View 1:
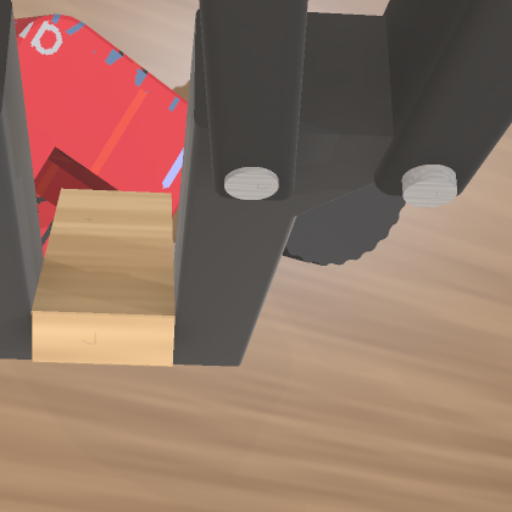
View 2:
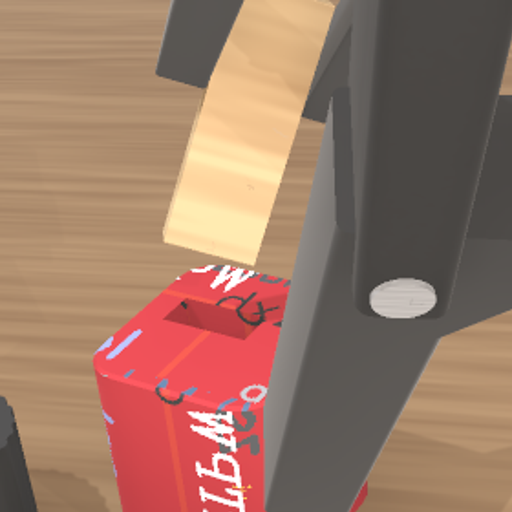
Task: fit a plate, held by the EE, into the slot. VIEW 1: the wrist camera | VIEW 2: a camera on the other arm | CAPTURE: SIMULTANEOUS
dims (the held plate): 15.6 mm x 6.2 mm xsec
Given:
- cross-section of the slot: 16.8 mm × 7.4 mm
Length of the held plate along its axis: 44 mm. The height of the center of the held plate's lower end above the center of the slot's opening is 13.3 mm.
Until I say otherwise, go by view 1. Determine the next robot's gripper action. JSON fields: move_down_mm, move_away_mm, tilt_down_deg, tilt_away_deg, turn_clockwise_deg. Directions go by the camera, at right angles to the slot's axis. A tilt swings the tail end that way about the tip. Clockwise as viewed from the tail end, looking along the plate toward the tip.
{"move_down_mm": -0.8, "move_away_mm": 0.2, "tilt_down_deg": -19, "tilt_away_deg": 19, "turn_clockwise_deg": 35}
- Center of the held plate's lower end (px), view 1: x=115, y=211
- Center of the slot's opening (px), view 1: x=86, y=197
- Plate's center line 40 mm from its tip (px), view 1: x=104, y=326
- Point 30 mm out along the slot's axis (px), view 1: x=165, y=219
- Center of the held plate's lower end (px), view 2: x=207, y=249
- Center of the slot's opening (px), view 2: x=214, y=318
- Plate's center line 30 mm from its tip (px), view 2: x=260, y=74
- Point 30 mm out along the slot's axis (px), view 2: x=193, y=160
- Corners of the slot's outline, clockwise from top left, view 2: x=162, y=319, x=186, y=297, x=267, y=317, x=244, y=340
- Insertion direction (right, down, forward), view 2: [0.11, 0.79, 0.60]
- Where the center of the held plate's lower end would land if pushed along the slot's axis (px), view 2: x=216, y=316
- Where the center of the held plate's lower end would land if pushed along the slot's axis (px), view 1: x=83, y=202

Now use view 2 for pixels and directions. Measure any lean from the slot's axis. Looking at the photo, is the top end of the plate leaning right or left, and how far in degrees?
Right, 23.5°

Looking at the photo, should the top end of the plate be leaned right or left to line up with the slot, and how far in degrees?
Left, 23.5°
